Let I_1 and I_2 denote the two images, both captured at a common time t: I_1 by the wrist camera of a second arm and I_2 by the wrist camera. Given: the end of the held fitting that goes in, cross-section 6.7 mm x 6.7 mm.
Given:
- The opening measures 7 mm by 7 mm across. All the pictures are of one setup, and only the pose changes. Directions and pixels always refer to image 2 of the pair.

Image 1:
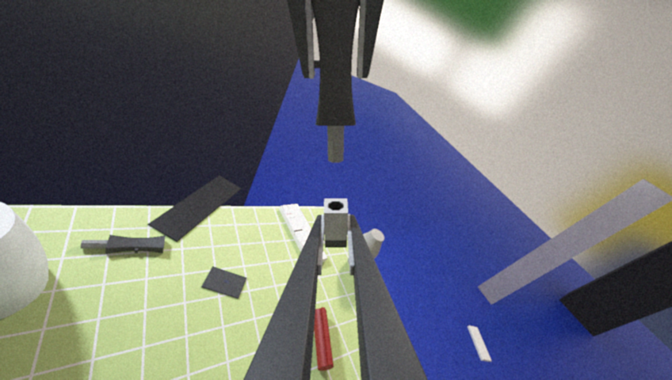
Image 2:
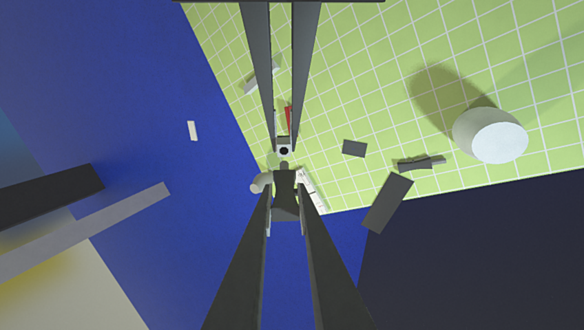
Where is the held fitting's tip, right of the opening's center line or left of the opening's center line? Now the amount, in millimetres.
0.0 mm
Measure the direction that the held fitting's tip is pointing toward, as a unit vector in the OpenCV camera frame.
[-0.04, -0.46, 0.89]

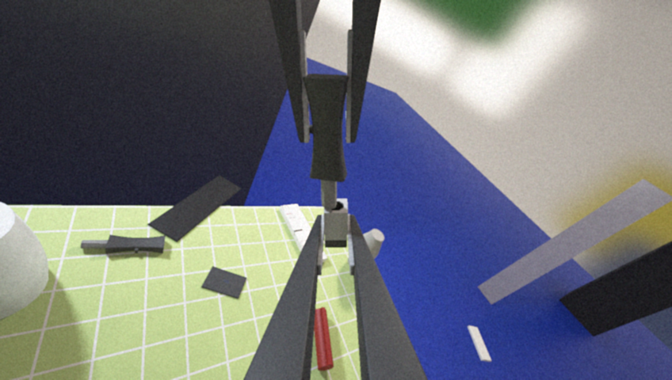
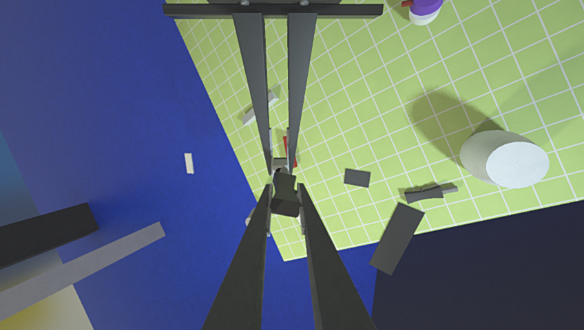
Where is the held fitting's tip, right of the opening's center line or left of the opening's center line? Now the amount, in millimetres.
right, 3.1 mm
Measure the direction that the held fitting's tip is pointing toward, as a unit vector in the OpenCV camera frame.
[-0.04, -0.30, 0.95]
